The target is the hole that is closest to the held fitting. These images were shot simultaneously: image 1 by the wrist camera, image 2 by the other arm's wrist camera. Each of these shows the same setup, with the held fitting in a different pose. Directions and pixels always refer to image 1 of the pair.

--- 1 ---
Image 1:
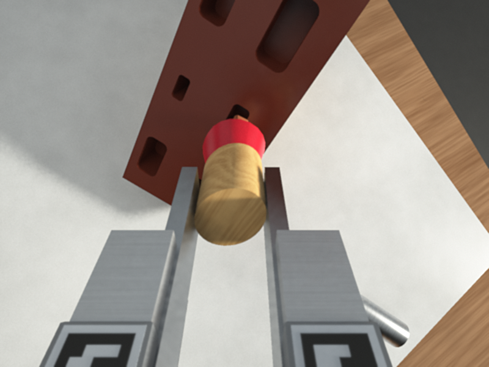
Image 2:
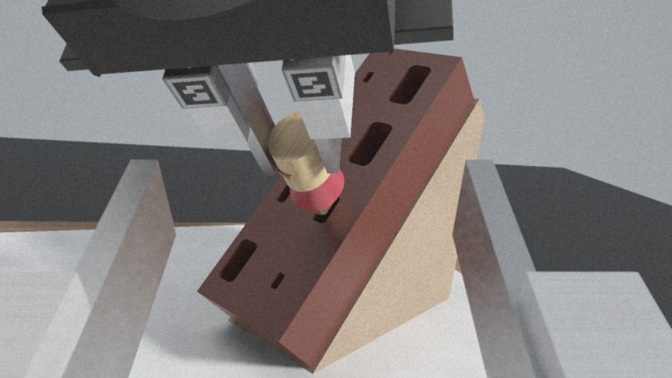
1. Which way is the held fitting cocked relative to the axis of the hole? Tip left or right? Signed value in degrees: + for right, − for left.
-12.5
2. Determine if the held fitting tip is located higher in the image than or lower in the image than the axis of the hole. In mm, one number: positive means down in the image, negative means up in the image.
0.2
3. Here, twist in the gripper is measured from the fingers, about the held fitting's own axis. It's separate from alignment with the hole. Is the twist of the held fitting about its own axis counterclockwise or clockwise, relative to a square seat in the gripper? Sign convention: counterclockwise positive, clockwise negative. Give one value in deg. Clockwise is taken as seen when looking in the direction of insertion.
-28.7
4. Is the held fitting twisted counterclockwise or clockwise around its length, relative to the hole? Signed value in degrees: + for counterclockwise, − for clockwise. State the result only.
-0.1
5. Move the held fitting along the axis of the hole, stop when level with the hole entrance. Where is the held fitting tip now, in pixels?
(235, 122)
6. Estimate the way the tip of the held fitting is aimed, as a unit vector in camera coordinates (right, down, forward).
[0.00, -0.62, 0.78]

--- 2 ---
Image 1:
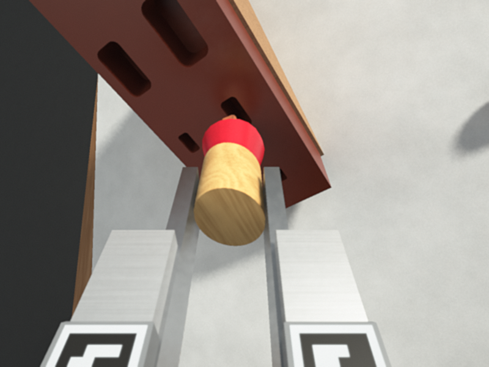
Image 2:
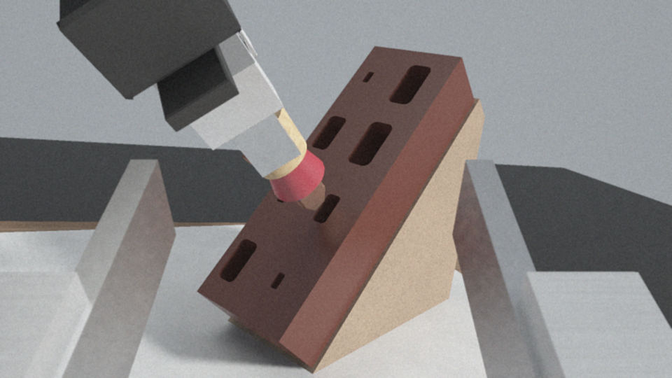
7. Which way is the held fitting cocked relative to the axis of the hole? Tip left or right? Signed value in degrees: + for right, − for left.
-0.1
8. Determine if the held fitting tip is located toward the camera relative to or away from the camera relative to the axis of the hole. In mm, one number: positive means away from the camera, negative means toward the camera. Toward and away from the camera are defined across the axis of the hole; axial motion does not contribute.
2.5
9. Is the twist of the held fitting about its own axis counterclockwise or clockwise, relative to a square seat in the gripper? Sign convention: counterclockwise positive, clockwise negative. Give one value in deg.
22.6
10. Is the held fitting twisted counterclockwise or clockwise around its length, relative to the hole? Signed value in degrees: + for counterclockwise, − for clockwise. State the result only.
-10.6
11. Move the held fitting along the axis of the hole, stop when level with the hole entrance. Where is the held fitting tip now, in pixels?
(235, 118)
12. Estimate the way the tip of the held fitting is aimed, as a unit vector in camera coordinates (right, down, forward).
[0.00, -0.62, 0.78]

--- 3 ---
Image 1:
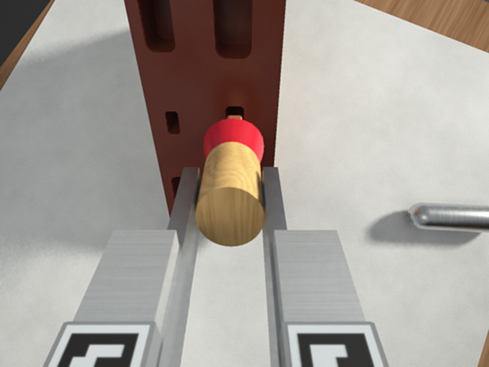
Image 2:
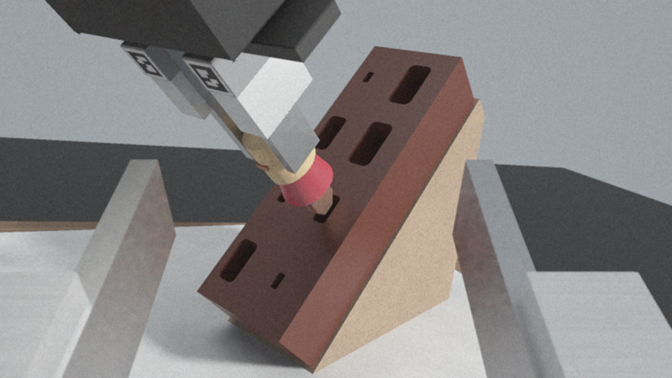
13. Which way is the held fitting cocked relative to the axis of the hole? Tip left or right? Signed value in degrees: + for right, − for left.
0.0
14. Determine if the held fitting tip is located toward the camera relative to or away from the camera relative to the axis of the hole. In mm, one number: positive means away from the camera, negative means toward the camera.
0.0
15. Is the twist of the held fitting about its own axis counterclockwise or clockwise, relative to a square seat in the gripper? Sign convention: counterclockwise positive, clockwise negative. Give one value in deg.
0.0
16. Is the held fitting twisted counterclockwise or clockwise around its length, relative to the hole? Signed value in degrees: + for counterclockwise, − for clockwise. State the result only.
0.0
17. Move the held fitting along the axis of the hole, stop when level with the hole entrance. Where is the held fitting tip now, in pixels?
(235, 123)
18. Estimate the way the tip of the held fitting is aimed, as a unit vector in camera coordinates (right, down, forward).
[0.00, -0.62, 0.78]

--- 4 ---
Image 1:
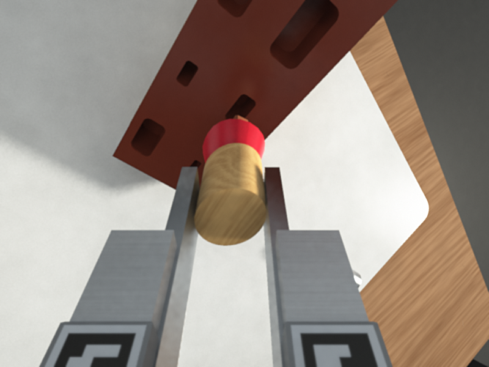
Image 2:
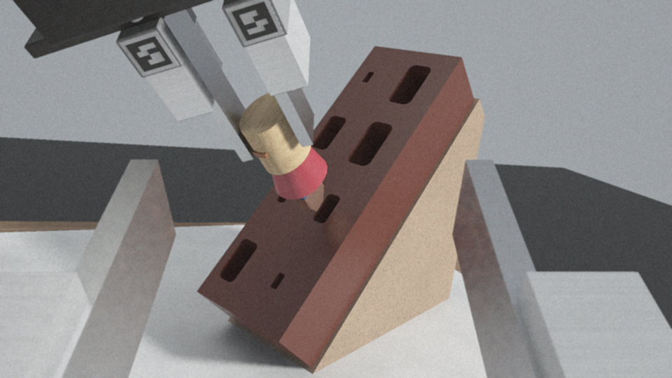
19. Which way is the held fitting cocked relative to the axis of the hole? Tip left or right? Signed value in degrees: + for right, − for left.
-3.5
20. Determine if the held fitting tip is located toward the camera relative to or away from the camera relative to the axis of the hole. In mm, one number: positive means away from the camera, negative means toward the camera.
3.1
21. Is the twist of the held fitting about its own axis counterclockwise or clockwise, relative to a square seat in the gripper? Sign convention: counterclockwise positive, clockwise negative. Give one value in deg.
-28.6
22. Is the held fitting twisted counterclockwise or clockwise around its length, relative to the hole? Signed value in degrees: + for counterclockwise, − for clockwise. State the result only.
7.7
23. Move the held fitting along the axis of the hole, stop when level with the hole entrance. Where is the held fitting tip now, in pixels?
(236, 115)
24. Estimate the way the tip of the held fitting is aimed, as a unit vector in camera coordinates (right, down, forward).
[0.00, -0.62, 0.78]
